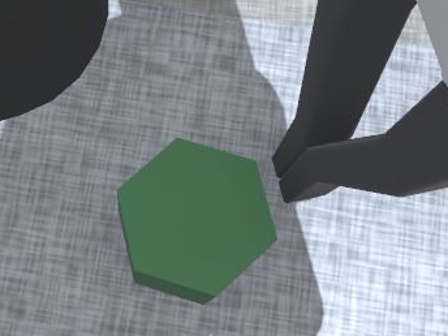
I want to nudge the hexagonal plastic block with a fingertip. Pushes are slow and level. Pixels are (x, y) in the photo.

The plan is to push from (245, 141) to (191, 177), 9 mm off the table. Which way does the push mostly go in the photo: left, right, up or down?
left

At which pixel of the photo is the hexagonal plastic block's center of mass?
(191, 225)

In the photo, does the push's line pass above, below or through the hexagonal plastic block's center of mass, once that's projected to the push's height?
Above it

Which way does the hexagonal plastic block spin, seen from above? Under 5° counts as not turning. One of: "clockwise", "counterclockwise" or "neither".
counterclockwise
